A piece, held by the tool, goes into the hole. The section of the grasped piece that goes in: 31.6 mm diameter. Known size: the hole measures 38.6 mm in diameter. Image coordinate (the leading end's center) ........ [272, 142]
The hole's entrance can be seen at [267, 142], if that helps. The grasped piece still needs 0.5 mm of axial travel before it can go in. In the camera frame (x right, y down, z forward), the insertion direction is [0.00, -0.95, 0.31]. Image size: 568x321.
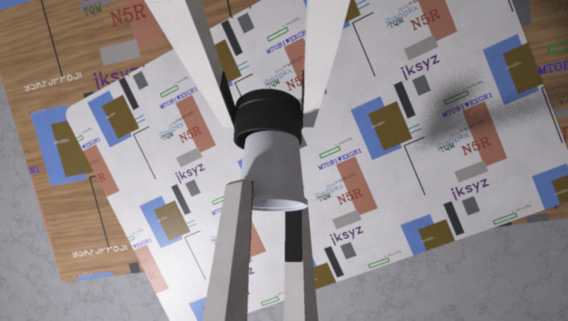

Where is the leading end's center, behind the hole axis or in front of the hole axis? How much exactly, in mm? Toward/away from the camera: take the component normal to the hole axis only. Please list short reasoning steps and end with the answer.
Leading end at [272, 142], hole at [267, 142]
Gap along the axis ≈ 0.5 mm
Pushed straight in, it lands at [272, 141]
Its miss has a component of 1.5 px toward the viewer
Scale that way ≈ 0.62 px/mm
Offset = 1.5 / 0.62 = 2.4 mm
=> 2.4 mm in front
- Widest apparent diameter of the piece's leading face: 53 px
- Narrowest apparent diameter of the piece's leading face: 21 px
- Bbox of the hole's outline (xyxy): [235, 129, 299, 153]
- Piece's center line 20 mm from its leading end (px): [271, 174]
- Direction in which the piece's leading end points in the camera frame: [0.01, -0.94, 0.33]
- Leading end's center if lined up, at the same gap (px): [267, 143]
